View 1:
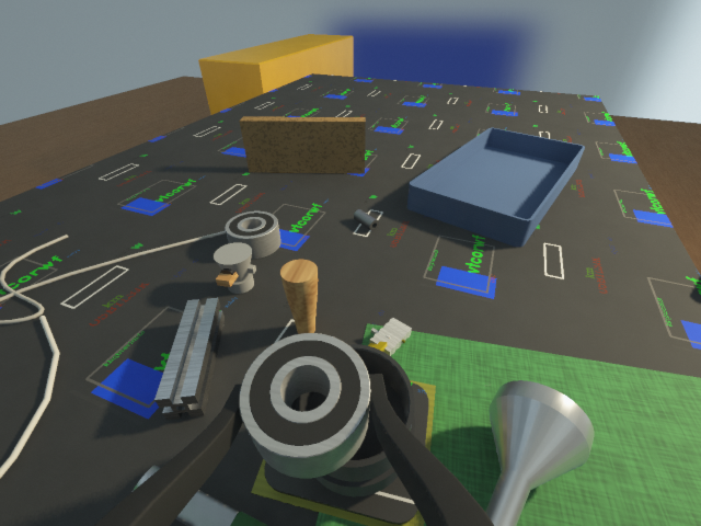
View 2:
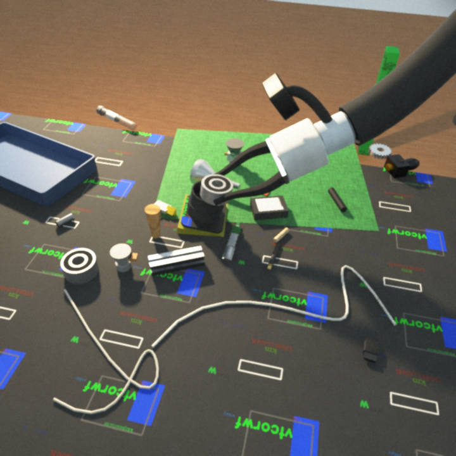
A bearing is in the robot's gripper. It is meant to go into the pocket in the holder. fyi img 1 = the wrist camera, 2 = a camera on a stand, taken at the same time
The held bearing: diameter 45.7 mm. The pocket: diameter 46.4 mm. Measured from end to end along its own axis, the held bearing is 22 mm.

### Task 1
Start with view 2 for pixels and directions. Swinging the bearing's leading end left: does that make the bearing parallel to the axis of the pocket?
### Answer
Yes

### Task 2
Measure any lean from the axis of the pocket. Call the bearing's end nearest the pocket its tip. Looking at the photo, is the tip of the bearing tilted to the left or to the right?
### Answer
To the right.

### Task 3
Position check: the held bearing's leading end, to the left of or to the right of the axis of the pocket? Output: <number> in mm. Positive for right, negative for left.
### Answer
12

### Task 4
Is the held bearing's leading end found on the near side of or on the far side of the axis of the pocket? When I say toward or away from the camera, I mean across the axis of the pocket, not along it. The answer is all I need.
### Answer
Near side

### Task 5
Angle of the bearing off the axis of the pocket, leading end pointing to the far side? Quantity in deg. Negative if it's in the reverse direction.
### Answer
-1

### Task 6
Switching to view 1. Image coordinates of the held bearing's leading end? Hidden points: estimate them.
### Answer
(310, 413)

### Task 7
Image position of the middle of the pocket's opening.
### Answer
(352, 398)

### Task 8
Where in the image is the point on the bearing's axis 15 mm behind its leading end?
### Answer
(307, 395)

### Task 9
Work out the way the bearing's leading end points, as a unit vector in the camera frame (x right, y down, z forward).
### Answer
[0.01, 0.71, 0.70]

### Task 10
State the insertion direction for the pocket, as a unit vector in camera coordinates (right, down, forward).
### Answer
[0.04, 0.68, 0.73]

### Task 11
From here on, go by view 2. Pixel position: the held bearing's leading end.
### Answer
(215, 195)

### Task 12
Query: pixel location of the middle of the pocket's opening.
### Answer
(208, 190)

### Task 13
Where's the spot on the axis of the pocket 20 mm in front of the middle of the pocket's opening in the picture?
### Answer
(210, 180)

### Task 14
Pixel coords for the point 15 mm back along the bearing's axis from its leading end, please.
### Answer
(216, 187)

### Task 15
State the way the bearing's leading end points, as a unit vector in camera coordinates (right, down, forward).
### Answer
[-0.14, 0.73, 0.67]

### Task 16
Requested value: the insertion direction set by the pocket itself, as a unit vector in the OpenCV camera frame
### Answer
[-0.19, 0.70, 0.69]

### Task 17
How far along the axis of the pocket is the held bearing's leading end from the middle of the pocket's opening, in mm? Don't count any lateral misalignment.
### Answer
6 mm

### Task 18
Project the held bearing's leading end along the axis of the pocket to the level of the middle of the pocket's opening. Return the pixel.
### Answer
(215, 198)

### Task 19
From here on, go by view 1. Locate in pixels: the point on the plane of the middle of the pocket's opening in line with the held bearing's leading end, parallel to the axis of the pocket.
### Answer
(312, 418)
